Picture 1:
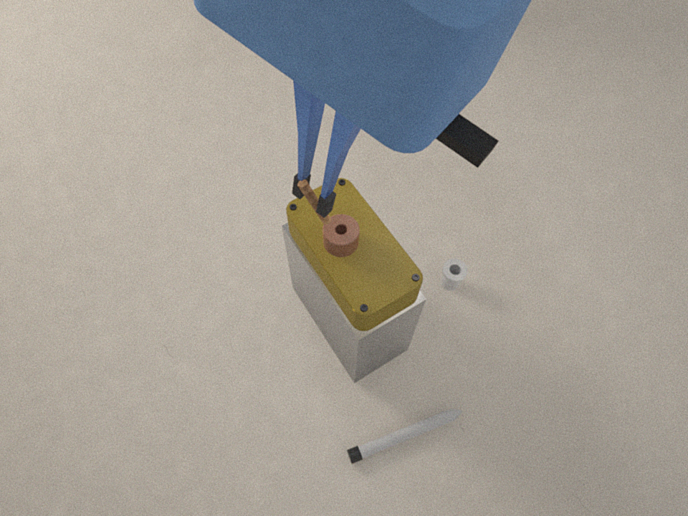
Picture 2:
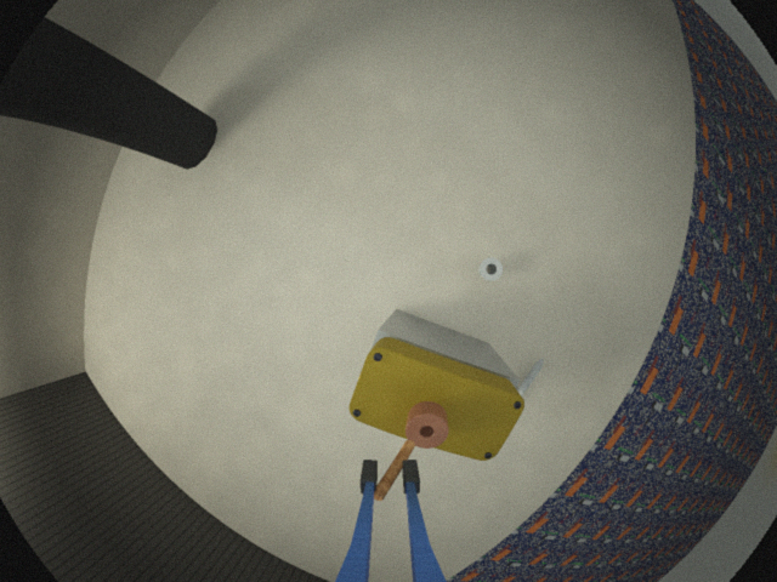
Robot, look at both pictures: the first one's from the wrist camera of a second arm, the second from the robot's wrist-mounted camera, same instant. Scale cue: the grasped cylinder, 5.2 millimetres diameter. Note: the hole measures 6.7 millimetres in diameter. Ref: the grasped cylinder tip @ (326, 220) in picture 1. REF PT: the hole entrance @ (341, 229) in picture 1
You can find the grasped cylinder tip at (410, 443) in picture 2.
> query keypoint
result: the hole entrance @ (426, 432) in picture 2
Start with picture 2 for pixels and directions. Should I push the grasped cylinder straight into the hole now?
No. Swing the grasped cylinder's rear end 17° to the right and 11° toward the viewer, pivoting on its tip. Shift the grasped cylinder 7.4 mm to the right and 3.5 mm toward the viewer. Then guide it straight in.
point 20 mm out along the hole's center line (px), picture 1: (341, 209)
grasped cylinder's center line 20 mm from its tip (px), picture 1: (313, 199)
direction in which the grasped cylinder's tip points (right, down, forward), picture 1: [0.34, 0.49, 0.80]
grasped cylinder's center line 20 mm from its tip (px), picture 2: (392, 473)
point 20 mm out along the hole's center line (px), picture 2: (426, 456)
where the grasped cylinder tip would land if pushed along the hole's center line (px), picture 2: (411, 437)
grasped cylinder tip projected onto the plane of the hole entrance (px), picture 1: (327, 226)
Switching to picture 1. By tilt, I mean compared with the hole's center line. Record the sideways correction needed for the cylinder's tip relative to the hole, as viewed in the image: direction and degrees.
Left, 20°
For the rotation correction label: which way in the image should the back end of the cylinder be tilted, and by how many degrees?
Right, 20°
